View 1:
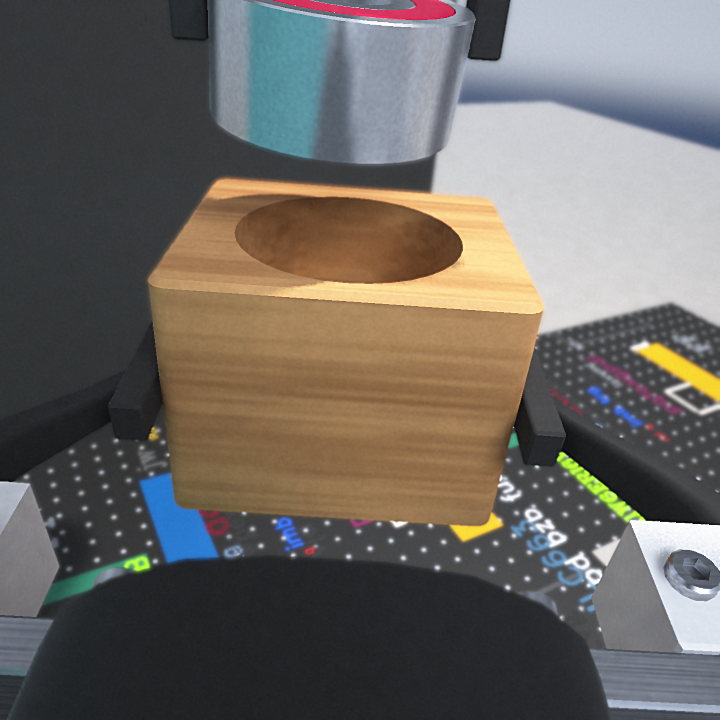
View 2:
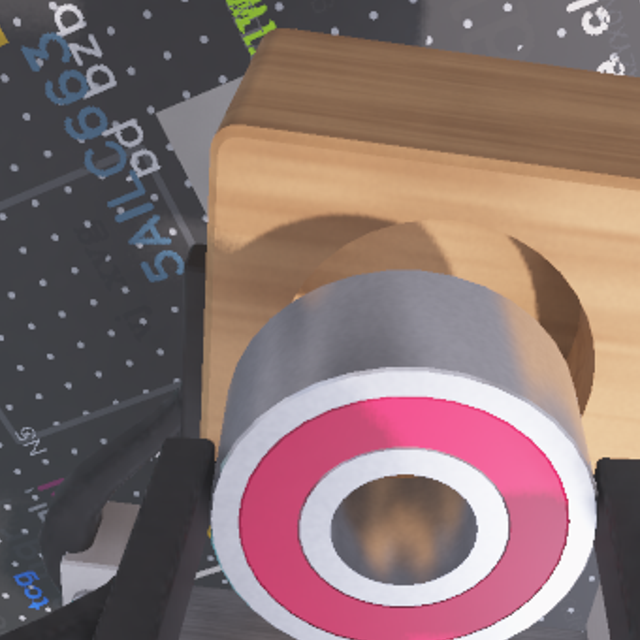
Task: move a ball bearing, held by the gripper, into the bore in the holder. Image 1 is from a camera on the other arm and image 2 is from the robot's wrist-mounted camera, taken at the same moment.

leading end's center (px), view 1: (332,118)
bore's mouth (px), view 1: (349,233)
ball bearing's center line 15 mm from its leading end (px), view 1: (341,18)
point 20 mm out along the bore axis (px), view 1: (357,117)
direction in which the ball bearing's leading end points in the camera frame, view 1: [-0.12, 0.79, 0.60]
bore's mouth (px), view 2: (435,372)
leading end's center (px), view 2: (401,426)
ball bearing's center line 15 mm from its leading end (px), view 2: (403,511)
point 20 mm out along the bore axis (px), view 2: (434,455)
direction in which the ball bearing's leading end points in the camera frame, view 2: [-0.01, -0.66, 0.75]
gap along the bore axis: 19 mm
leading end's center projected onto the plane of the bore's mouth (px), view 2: (405,349)
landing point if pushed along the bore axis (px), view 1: (327,226)
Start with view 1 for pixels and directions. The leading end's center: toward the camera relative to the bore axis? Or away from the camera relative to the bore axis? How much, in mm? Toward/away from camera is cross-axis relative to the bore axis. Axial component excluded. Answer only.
away, 3 mm
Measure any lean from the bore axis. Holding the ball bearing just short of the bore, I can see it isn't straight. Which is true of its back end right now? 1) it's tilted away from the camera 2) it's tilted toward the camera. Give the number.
2
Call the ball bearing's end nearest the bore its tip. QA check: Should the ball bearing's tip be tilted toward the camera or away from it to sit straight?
The tip should be tilted 5° toward the camera.
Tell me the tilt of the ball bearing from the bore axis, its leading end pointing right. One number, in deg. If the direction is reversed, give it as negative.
-3
